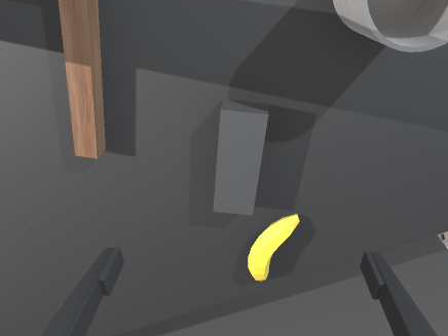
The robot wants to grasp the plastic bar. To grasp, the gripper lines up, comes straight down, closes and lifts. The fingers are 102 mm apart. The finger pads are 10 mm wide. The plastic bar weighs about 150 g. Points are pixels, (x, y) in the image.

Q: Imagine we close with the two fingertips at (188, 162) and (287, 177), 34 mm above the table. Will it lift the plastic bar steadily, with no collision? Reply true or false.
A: false
